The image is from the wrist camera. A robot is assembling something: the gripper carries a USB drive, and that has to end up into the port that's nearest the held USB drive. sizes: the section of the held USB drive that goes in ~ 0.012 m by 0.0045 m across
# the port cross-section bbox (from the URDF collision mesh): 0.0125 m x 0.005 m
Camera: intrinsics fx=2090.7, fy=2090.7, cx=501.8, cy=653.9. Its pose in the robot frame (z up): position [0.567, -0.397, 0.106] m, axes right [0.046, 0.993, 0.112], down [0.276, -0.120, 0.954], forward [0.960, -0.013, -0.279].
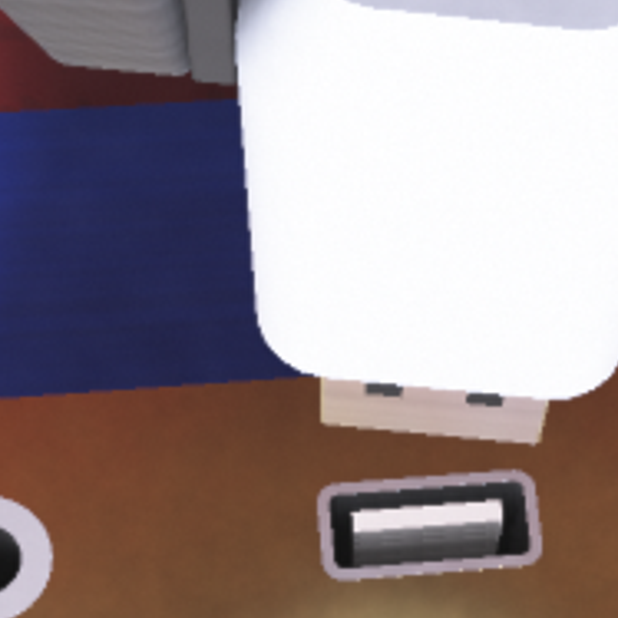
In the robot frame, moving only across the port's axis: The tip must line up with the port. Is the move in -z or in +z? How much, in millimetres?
0.3 mm +z

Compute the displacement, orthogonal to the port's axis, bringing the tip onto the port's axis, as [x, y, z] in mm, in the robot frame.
[0.1, 0.6, 0.3]

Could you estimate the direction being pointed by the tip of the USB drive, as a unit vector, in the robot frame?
[0.99, -0.12, 0.00]

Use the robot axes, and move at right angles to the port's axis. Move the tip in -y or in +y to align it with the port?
+y

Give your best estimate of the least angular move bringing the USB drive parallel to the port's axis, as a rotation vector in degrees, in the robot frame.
[0, 0, 0]

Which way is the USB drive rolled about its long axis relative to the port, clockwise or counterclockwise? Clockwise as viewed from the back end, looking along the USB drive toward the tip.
Clockwise

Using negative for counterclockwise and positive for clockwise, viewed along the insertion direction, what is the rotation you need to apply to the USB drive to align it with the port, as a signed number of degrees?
-10°

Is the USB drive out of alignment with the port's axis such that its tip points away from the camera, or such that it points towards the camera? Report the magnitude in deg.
0°

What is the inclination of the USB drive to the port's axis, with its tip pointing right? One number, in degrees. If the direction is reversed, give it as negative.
0
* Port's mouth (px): (429, 524)
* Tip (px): (433, 398)
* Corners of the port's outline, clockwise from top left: (328, 495), (522, 480), (531, 554), (335, 570)
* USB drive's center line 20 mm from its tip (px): (452, 221)
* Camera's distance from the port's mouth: 13.4 cm
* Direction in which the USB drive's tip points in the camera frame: [-0.08, 0.29, 0.95]
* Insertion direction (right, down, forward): [-0.08, 0.29, 0.95]
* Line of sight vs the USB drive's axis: 24°
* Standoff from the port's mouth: 19.4 mm
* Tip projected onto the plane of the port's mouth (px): (419, 521)
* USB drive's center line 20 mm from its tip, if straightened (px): (452, 221)
